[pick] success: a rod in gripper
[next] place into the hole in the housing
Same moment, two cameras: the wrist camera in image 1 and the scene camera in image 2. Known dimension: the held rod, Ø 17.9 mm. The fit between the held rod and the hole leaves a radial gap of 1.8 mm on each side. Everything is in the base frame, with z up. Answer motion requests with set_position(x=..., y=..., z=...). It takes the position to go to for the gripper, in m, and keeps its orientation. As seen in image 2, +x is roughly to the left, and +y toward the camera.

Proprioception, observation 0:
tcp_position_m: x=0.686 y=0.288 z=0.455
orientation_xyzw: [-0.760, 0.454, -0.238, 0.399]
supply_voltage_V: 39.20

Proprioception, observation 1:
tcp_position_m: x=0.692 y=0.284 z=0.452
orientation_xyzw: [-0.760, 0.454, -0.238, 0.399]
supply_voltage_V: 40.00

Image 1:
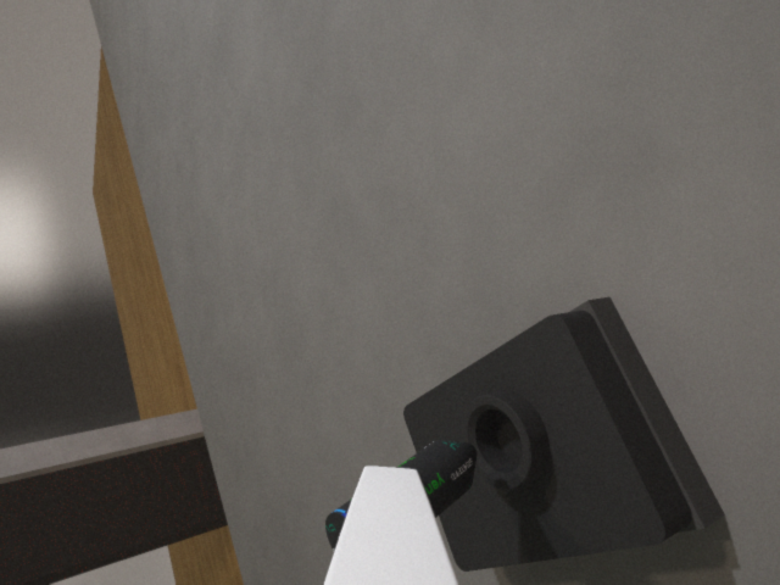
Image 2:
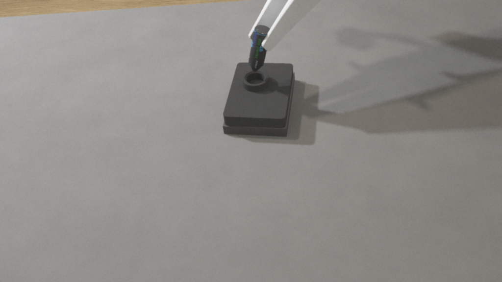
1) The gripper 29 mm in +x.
set_position(x=0.721, y=0.284, z=0.452)

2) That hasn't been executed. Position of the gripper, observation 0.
x=0.686 y=0.288 z=0.455
